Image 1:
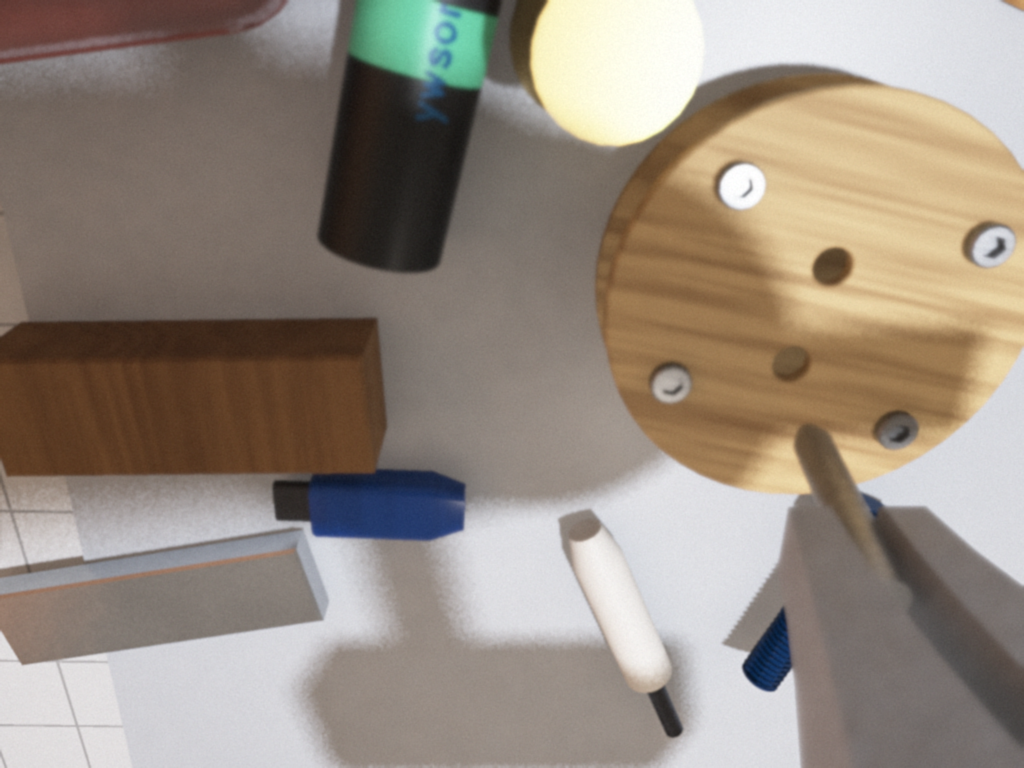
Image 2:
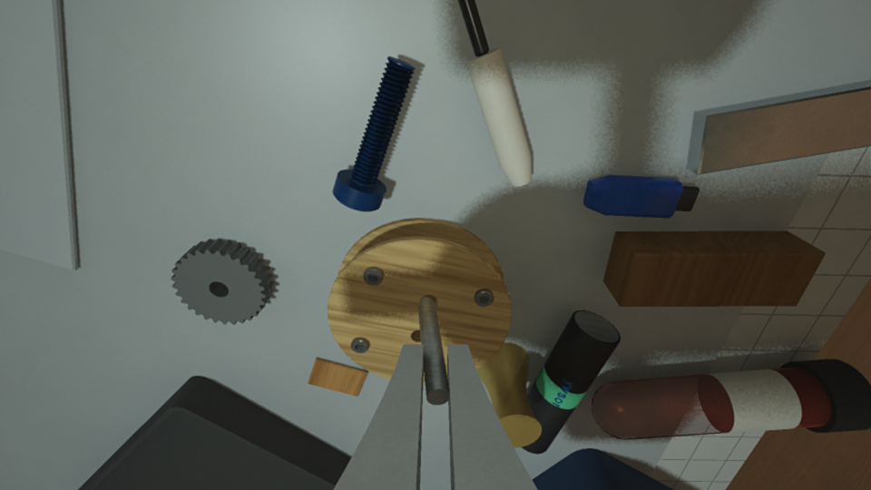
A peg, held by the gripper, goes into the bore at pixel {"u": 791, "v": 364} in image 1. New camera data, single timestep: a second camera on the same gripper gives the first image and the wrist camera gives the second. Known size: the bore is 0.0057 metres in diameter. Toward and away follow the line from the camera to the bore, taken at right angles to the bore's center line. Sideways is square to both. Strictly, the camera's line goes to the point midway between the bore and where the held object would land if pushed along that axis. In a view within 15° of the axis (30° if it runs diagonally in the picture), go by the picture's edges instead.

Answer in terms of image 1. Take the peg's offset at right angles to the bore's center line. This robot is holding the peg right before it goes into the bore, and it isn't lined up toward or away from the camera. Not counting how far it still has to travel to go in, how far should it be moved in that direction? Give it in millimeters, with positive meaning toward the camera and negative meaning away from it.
+6.0 mm
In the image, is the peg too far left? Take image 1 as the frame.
Yes
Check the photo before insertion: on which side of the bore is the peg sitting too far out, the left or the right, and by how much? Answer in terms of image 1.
The left, 3.7 mm
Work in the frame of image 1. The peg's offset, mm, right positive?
-3.7 mm
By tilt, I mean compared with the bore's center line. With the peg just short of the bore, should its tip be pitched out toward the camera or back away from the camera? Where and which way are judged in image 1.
Out toward the camera
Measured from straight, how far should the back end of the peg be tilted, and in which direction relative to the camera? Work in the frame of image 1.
4°, away from the camera
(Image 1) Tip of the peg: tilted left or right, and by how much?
Right by 4°
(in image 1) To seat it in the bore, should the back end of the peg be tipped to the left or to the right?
right
